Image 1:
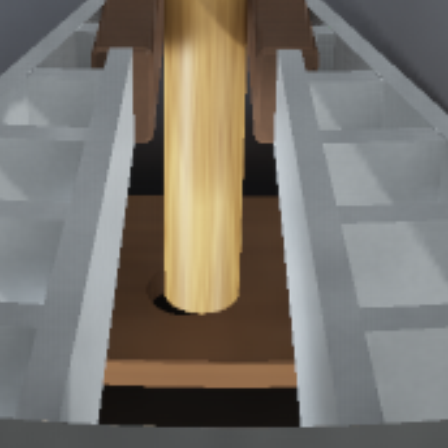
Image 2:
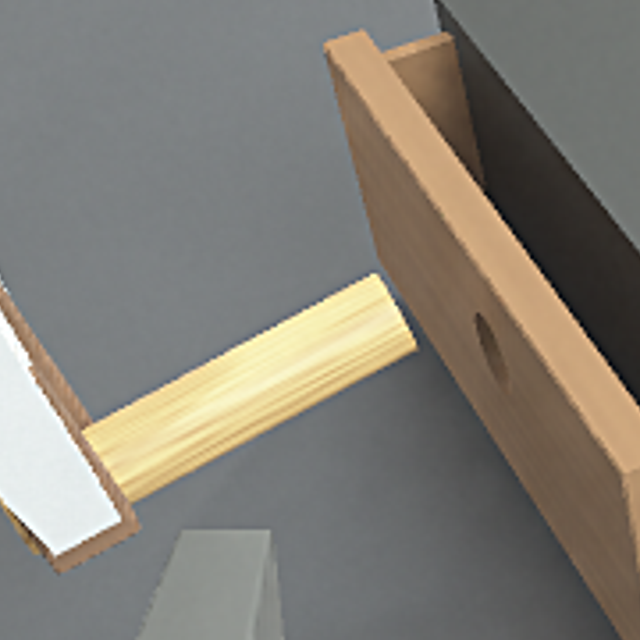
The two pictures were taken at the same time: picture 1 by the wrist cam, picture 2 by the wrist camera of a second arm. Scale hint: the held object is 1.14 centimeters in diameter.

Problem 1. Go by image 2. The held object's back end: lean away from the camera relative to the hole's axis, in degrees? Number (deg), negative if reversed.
6

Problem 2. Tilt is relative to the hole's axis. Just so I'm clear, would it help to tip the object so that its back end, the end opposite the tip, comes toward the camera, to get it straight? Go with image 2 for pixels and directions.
Yes

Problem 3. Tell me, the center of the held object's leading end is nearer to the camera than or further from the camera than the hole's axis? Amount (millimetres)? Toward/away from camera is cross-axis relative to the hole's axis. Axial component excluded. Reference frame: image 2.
4 mm nearer

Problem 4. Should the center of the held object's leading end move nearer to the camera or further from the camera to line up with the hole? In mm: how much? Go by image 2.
4 mm further

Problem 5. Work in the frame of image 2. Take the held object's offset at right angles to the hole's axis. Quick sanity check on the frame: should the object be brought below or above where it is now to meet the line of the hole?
Below

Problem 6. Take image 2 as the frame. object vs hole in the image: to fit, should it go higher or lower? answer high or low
low

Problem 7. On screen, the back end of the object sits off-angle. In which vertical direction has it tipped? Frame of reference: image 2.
Down

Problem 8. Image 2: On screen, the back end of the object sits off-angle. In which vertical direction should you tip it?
Up
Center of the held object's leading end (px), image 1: x=201, y=290
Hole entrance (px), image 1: x=182, y=288
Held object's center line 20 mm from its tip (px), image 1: x=203, y=184
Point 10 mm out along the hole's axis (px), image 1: x=182, y=249
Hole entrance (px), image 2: x=492, y=353
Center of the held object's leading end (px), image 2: x=396, y=311
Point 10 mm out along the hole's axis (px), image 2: x=424, y=379
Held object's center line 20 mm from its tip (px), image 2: x=262, y=383
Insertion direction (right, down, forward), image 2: [0.89, -0.36, 0.26]
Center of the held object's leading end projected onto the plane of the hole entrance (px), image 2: x=471, y=283
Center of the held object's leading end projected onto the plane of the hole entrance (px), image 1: x=201, y=333

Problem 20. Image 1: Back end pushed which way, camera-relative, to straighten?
Toward the camera.

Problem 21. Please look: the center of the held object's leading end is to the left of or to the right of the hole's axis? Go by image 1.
Right

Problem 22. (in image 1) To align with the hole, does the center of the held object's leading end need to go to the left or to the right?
Left
